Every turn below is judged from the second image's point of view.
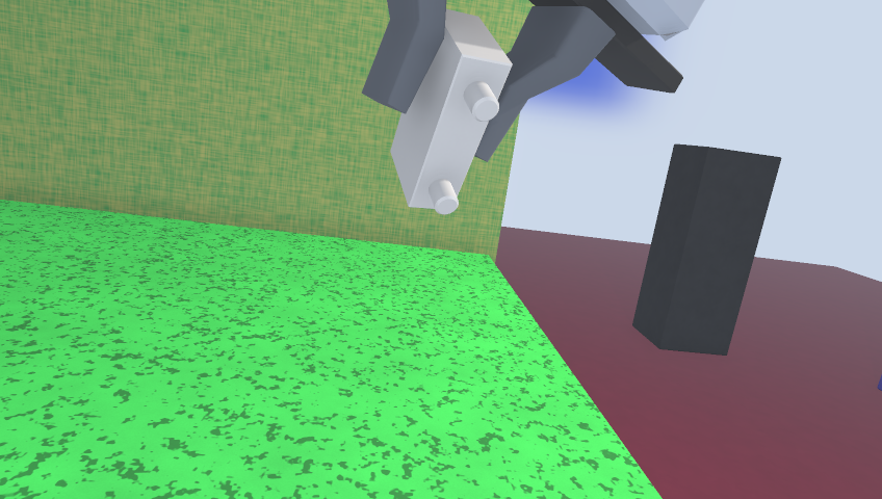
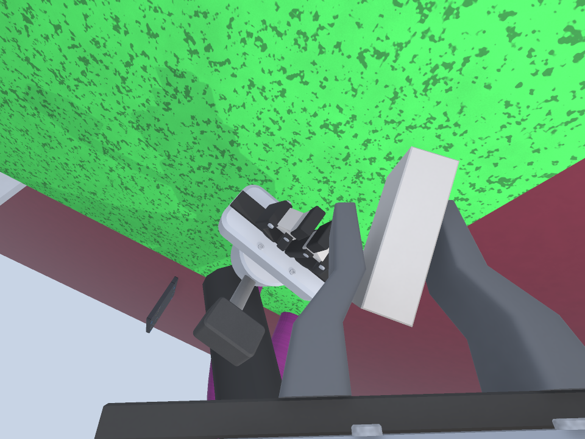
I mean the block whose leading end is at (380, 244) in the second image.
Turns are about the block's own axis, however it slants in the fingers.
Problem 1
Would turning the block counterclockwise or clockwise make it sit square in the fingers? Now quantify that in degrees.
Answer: Counterclockwise, 21°
